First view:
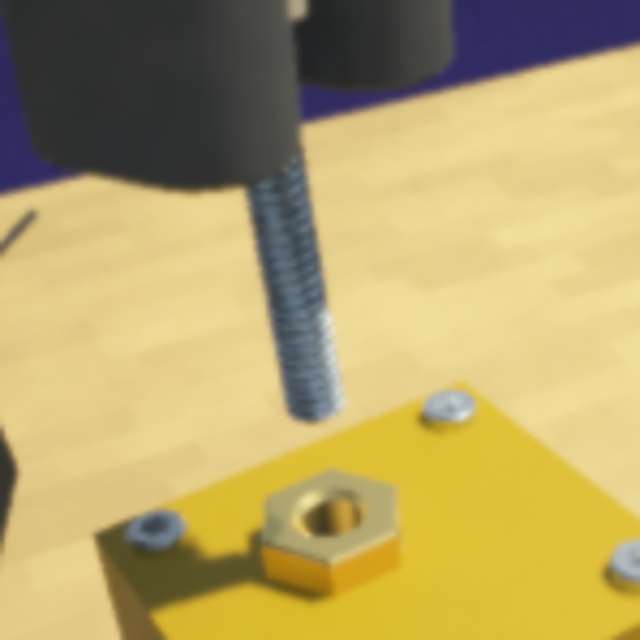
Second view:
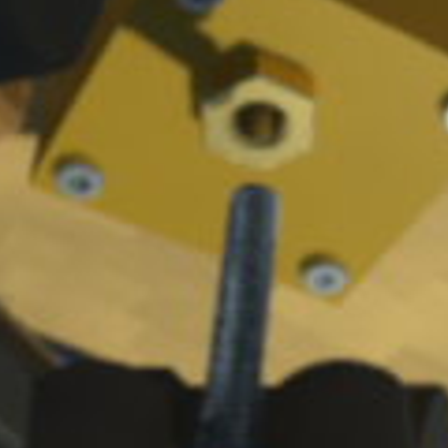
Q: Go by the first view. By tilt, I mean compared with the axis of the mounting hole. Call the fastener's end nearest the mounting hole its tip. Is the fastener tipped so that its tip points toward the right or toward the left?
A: Its tip points toward the right.
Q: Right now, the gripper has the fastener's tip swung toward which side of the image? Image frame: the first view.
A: Right
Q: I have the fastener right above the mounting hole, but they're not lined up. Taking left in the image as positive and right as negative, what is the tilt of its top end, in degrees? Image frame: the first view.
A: 2°
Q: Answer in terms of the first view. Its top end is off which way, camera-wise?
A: Toward the camera.
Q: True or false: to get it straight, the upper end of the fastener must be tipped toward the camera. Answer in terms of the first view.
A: False
